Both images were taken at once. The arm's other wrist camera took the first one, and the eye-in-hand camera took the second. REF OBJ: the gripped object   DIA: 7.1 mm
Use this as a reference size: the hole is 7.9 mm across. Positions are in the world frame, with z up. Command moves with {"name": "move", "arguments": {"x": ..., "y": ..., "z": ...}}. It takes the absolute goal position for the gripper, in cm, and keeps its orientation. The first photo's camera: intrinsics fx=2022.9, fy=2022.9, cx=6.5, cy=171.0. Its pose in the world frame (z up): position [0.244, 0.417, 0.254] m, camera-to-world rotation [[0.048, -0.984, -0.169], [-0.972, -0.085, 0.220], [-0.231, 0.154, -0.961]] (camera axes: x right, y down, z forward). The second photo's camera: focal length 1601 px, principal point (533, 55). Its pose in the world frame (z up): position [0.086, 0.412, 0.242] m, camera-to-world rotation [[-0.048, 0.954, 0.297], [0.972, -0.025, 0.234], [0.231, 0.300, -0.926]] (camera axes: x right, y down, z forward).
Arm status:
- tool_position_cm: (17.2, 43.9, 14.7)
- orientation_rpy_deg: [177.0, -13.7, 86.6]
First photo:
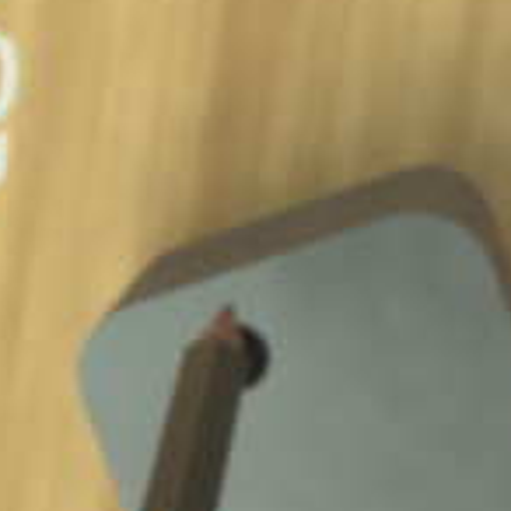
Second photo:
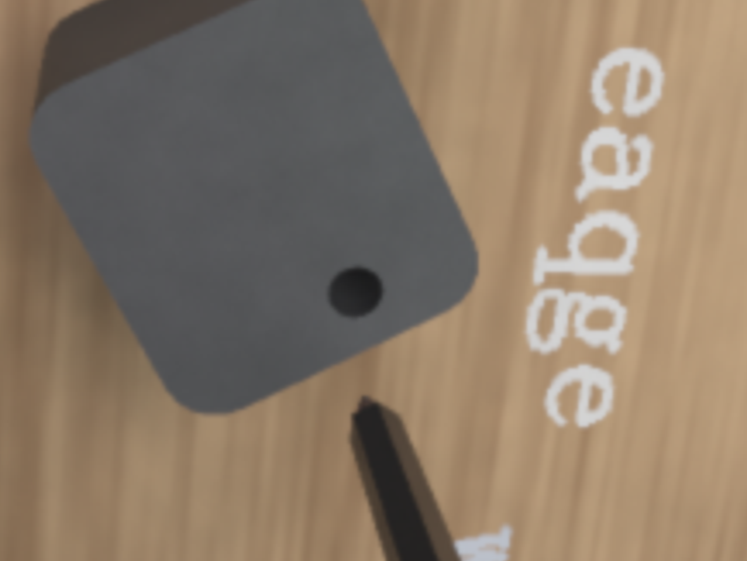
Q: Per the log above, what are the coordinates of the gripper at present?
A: (17.2, 43.9, 14.7)

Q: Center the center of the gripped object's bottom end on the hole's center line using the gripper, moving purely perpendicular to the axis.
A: {"name": "move", "arguments": {"x": 16.3, "y": 44.0, "z": 14.7}}
